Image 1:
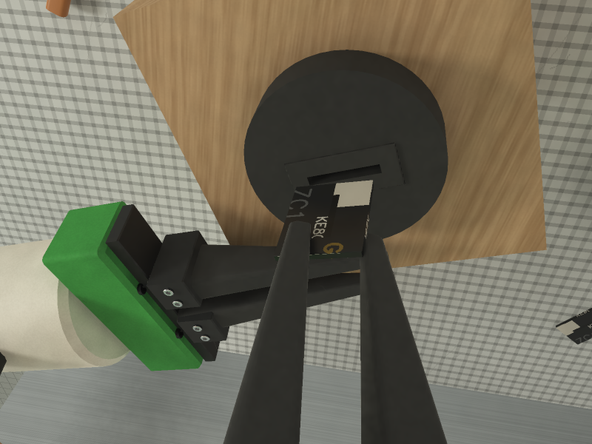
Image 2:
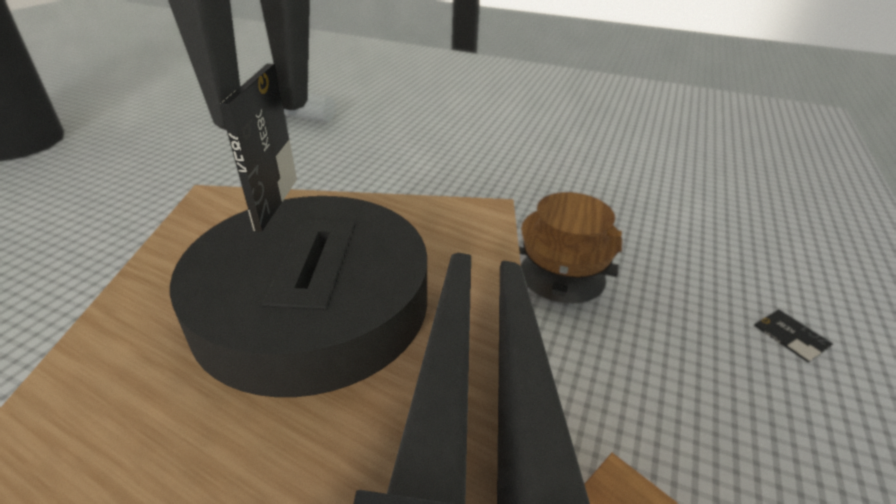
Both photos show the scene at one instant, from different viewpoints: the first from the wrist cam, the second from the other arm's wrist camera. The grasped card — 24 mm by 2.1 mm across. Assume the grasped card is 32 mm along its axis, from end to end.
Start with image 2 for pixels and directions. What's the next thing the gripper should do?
Turn the grasped card 4° counterclockwise, as seen from its tail end. Move the grasped card 7 mm right and 3 mm toward the camera. Then guide it straight in.

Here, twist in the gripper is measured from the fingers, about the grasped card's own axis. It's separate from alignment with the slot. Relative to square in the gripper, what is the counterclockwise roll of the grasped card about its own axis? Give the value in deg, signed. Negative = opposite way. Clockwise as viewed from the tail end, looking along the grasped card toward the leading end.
+23

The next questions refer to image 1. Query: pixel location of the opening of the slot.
(343, 175)

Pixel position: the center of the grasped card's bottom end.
(334, 186)

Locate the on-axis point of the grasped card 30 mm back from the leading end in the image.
(318, 251)

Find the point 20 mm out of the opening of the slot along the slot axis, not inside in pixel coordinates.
(337, 211)

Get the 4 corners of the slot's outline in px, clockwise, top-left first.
(306, 177), (379, 164), (381, 172), (309, 185)

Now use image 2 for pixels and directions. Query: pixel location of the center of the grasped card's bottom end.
(277, 204)

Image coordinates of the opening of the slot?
(313, 258)

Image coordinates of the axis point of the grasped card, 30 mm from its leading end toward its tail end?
(251, 90)

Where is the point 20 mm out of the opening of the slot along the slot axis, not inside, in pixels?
(302, 195)

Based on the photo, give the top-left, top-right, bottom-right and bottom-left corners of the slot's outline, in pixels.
(318, 231), (330, 231), (307, 288), (293, 288)

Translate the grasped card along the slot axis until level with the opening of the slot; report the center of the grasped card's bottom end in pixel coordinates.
(287, 255)

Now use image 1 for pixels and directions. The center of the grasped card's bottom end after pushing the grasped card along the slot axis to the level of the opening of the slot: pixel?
(340, 156)

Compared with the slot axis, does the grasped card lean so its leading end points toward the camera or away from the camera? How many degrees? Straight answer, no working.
Toward, 1°
